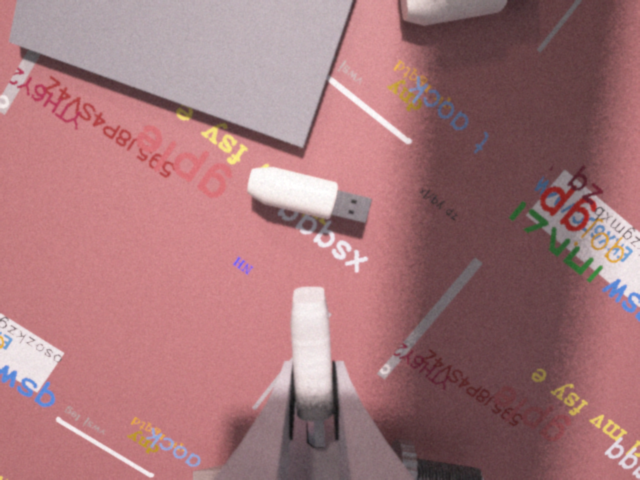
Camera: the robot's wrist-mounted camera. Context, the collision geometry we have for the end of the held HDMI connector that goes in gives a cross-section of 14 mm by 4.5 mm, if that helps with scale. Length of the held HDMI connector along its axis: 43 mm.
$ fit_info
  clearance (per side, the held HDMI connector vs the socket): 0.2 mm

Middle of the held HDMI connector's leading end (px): (316, 431)
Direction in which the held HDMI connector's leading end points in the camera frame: [0.05, 0.98, 0.20]
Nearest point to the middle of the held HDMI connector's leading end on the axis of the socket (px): (314, 425)
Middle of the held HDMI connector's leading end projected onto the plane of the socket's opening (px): (316, 437)
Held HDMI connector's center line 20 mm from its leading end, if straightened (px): (316, 369)
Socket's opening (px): (314, 431)
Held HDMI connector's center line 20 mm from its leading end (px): (313, 370)
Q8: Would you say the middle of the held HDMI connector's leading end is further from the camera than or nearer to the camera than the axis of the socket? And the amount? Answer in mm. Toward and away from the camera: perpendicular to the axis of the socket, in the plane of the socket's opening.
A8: Nearer, 2.7 mm
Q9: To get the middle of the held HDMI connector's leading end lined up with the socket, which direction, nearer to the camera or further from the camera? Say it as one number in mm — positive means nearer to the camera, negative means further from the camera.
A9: -2.7
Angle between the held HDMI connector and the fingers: 92°
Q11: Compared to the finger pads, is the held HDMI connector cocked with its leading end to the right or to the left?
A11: Right
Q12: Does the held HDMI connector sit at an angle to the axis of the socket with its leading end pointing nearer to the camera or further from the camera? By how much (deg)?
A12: 0°
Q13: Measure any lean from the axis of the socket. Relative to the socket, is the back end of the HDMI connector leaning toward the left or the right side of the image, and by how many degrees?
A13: Toward the left side, 3 degrees
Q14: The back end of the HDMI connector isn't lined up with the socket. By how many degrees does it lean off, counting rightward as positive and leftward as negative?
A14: -3°
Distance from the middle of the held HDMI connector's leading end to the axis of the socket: 2.7 mm
